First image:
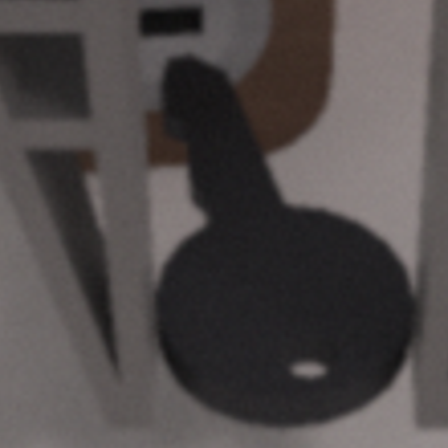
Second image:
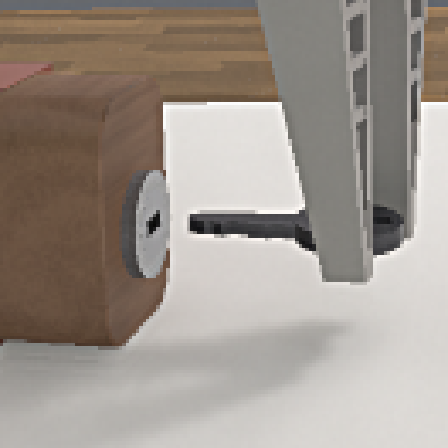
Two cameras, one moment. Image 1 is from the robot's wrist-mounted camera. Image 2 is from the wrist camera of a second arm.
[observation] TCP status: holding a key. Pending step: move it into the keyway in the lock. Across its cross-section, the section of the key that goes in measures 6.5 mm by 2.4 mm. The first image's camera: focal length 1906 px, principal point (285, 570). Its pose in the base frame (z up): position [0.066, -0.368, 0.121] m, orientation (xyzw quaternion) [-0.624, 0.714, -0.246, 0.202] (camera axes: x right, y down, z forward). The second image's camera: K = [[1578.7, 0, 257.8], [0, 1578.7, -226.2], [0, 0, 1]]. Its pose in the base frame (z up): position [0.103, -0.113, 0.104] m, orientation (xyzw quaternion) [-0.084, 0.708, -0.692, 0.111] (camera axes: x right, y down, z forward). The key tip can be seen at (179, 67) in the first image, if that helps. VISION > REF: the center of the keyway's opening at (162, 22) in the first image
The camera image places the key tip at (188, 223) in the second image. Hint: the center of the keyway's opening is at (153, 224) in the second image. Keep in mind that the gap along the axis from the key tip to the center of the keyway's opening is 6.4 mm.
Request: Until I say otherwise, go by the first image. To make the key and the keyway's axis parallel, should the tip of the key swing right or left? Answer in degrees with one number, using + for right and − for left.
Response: 10

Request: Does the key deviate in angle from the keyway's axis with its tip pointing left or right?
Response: left

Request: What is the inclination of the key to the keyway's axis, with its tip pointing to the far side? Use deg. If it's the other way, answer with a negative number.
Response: -4
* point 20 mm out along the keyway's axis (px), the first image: (187, 179)
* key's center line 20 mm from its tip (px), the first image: (250, 233)
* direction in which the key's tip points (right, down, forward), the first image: [-0.31, -0.79, 0.53]
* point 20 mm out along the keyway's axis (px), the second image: (260, 228)
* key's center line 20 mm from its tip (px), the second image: (300, 227)
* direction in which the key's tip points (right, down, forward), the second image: [-0.99, -0.01, 0.10]
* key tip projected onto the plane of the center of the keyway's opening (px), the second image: (154, 221)
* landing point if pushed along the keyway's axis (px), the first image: (171, 19)

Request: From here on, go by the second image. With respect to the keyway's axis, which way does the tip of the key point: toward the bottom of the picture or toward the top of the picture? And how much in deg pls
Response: 1° down
